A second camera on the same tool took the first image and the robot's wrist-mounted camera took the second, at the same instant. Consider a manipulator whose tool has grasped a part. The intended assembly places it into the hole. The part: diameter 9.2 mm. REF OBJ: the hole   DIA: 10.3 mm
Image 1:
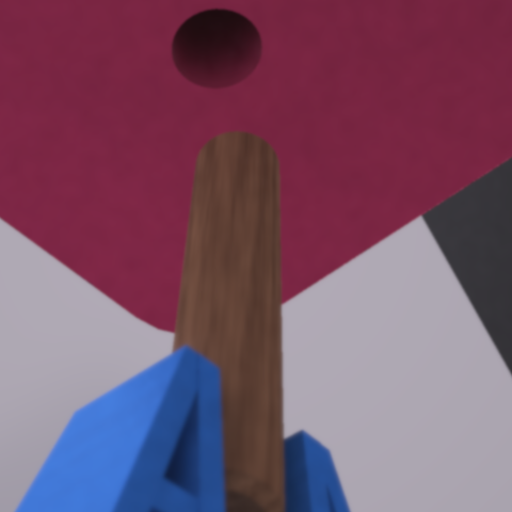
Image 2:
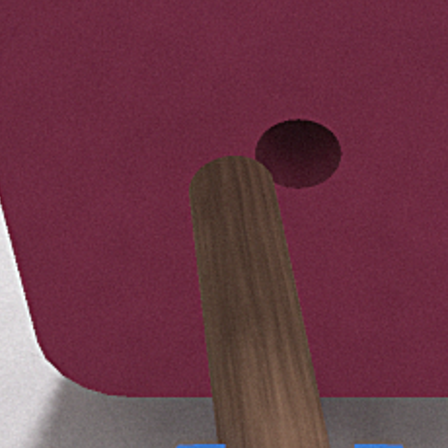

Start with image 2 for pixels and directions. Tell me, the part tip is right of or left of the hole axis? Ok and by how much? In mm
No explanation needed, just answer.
8 mm left
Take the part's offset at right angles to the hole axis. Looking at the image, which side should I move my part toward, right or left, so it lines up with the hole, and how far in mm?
Right, 8 mm
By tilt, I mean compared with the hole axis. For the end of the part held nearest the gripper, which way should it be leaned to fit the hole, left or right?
left
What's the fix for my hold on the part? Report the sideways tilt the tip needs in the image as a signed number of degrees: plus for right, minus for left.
8°
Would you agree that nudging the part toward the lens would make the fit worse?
Yes
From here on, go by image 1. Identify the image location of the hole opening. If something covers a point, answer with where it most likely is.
(216, 49)
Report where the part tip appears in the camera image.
(237, 163)
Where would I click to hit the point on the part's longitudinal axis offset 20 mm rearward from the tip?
(231, 271)
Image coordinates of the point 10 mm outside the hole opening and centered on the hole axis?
(221, 97)
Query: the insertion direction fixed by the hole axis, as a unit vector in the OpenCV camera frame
[-0.04, -0.63, 0.78]
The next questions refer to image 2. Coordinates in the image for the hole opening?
(298, 155)
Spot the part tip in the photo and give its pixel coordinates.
(230, 184)
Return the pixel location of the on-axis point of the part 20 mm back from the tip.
(252, 317)
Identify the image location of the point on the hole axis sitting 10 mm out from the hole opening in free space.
(298, 209)
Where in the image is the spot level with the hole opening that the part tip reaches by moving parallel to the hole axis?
(234, 126)
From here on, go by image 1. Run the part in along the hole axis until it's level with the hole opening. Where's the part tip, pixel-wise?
(231, 110)
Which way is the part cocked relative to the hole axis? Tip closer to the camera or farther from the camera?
Farther
